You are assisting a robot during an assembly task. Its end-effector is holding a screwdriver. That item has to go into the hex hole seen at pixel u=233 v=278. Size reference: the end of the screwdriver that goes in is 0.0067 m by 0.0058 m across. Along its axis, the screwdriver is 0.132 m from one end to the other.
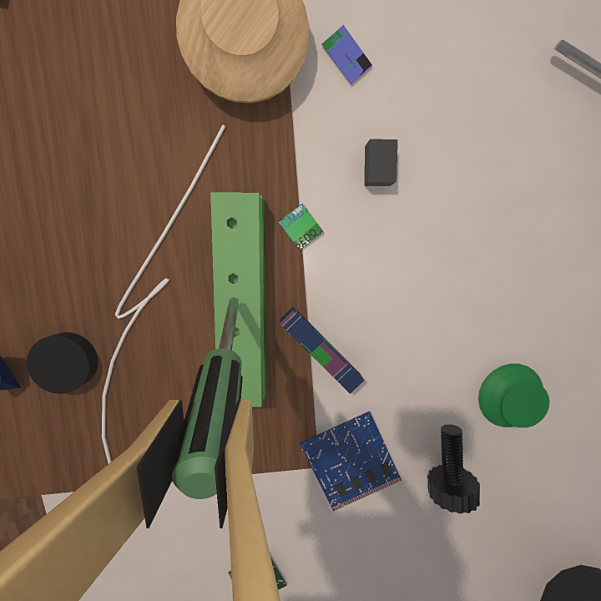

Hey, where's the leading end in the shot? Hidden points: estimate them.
[234, 301]

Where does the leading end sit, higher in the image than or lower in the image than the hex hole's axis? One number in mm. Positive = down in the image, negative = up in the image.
14.4

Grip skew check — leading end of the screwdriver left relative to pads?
yes

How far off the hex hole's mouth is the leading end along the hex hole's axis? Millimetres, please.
Unclear when looking along the axis: roughly 7 to 31 mm. A look from the side would help.

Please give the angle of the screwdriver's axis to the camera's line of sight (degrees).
26 degrees

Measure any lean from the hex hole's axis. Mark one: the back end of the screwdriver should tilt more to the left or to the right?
left

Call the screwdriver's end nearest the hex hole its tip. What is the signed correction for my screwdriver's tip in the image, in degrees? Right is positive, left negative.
4°

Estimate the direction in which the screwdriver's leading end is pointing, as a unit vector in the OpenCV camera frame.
[-0.12, -0.42, 0.90]

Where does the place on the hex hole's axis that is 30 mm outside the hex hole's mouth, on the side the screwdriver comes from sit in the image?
[224, 281]

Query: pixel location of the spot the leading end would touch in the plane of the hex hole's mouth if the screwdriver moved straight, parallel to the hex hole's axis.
[236, 299]

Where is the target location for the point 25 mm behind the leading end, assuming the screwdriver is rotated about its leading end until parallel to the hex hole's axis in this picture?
[226, 306]

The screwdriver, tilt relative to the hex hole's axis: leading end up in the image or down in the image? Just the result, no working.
up

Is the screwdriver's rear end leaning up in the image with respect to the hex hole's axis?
no

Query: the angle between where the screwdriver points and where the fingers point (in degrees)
12 degrees

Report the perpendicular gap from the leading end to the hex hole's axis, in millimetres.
14.5 mm
